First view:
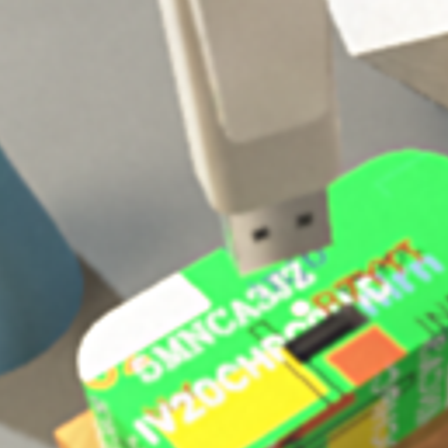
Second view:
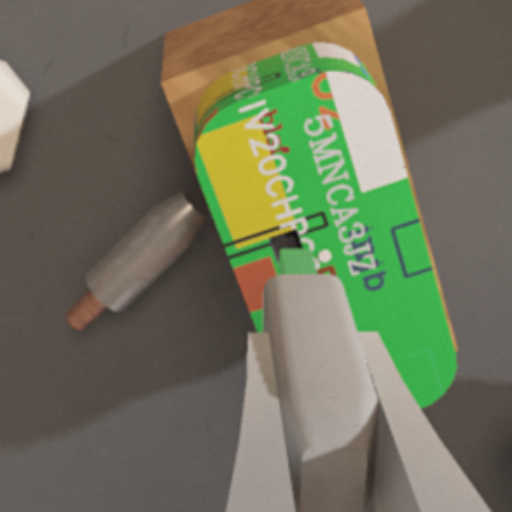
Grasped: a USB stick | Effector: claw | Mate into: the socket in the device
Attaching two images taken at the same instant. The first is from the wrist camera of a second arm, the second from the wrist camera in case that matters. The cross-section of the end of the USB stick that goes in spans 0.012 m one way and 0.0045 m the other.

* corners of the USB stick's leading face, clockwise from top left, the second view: (279, 248), (311, 248), (308, 324), (277, 325)
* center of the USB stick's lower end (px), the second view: (294, 287)
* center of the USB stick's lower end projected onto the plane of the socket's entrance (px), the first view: (290, 355)
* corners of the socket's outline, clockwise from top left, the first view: (277, 345), (350, 300), (373, 320), (301, 367)
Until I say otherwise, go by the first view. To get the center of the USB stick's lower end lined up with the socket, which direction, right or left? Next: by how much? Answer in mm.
right, 4.9 mm
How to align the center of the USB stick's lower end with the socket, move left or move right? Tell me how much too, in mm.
right, 4.9 mm
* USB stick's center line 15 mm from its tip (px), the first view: (266, 151)
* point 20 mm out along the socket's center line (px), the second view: (306, 326)
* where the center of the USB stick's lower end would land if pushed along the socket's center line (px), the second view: (282, 233)
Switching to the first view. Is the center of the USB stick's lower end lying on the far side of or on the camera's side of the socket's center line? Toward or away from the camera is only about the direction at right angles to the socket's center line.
camera's side
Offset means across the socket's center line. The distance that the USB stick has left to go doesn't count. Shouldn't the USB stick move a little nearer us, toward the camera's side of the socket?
No
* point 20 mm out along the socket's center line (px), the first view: (320, 217)
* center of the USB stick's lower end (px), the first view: (281, 249)
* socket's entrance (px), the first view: (326, 333)
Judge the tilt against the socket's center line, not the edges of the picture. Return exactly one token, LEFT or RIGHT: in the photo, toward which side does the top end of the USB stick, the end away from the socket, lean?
LEFT
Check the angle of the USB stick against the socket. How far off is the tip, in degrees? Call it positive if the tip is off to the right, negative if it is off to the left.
+3°
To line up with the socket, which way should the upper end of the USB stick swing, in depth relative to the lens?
Away from the lens
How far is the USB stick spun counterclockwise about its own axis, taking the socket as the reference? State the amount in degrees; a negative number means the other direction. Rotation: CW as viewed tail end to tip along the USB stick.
-19
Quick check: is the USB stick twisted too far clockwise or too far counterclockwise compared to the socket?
clockwise
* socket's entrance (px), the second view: (293, 265)
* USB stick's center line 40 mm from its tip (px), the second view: (324, 443)
